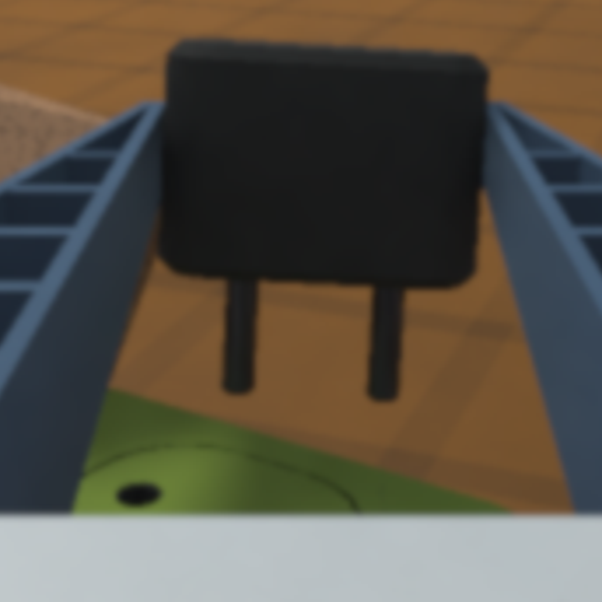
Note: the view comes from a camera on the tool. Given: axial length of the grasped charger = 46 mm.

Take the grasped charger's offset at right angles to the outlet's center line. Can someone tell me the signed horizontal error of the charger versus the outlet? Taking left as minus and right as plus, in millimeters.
+13.1 mm
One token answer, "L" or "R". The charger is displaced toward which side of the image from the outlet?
R
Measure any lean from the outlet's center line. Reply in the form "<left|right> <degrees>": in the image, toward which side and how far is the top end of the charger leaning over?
right 3.5
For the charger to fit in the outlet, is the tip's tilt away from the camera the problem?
No
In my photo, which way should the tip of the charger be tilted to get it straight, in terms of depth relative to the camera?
Away from the camera
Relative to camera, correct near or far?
Near
